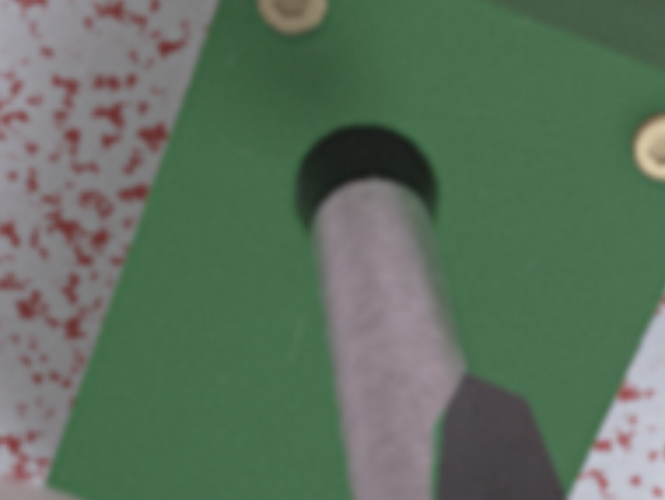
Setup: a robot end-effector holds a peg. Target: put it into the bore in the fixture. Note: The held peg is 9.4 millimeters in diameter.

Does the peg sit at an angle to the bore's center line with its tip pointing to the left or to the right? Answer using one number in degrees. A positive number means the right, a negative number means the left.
-9
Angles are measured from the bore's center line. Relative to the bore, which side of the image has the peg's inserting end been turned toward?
Left
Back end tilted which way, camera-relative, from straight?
Away from the camera.
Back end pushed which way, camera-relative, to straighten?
Toward the camera.
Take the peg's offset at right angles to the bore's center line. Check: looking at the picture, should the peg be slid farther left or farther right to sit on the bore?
Farther left
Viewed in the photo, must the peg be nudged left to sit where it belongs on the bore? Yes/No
Yes
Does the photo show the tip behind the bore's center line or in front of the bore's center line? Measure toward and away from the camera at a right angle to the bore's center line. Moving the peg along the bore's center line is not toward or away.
In front
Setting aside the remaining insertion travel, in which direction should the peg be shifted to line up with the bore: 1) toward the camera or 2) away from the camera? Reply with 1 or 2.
2
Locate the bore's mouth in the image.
(365, 194)
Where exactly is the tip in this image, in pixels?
(371, 234)
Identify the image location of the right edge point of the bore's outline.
(436, 203)
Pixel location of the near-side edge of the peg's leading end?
(379, 180)
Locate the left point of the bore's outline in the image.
(293, 185)
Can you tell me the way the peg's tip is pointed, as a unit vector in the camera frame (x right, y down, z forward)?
[-0.13, -0.59, 0.80]
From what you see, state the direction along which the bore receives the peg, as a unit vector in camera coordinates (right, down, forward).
[0.00, -0.44, 0.90]
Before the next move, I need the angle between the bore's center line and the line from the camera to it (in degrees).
19
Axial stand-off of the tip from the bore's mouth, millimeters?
15.9 mm
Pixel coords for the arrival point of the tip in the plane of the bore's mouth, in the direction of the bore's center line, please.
(378, 170)
